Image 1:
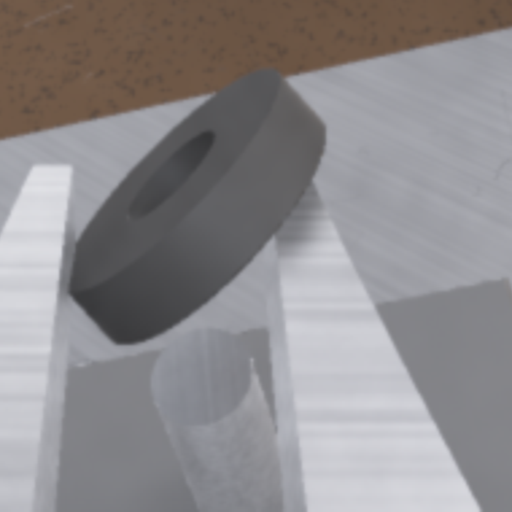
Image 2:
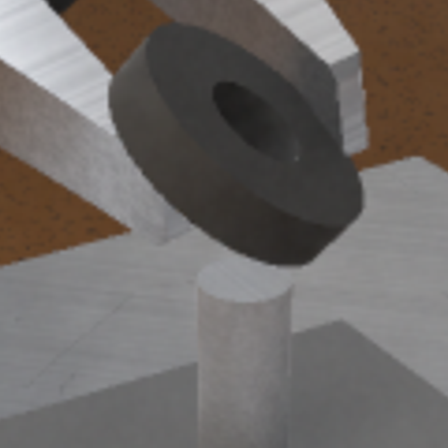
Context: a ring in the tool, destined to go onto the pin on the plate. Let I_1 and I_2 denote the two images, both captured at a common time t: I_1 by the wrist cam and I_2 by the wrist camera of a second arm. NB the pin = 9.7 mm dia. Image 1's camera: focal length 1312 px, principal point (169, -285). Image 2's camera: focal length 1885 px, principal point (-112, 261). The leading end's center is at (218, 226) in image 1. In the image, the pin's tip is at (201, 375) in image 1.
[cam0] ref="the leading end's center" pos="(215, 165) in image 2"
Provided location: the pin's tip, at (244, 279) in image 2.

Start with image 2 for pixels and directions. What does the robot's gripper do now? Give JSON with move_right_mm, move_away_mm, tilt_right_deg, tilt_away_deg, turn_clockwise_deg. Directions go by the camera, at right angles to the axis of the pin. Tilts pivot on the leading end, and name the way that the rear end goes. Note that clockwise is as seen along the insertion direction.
{"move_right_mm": 3.0, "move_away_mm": 5.4, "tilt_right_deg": -38, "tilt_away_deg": 7, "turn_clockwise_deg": 0}
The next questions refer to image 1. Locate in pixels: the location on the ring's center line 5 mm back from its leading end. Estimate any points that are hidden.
(180, 185)
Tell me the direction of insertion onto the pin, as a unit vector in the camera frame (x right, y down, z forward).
[0.24, 0.85, 0.48]
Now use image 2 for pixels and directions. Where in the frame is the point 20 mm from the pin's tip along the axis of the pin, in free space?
(246, 100)
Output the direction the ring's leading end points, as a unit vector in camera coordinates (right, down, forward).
[-0.54, 0.64, 0.55]
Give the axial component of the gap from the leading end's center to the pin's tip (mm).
15.5
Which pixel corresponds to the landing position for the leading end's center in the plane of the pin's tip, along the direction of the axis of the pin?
(214, 304)
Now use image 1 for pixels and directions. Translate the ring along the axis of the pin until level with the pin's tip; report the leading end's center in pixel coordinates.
(254, 334)
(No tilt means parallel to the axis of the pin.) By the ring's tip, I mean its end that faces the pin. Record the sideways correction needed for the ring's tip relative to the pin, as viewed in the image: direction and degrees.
Left, 23°
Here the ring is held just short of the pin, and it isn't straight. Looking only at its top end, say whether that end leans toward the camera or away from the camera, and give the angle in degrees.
Away from the camera, 32°
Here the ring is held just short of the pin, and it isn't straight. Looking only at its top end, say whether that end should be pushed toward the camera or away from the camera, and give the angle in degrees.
Toward the camera, 32°
